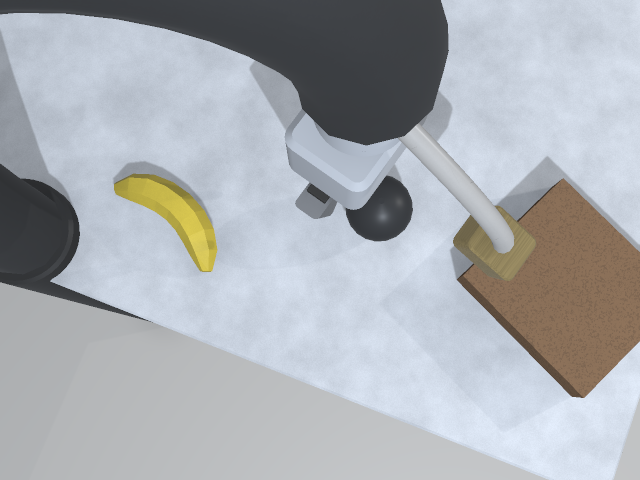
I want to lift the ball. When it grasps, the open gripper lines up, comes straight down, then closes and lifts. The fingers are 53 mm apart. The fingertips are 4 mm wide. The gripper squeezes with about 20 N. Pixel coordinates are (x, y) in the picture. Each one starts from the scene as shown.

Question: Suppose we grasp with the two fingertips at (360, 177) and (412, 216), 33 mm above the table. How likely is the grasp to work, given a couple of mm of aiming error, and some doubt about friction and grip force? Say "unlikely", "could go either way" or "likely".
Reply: could go either way

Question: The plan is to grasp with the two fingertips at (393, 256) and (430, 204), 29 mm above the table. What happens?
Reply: The fingers miss it, and close on air.
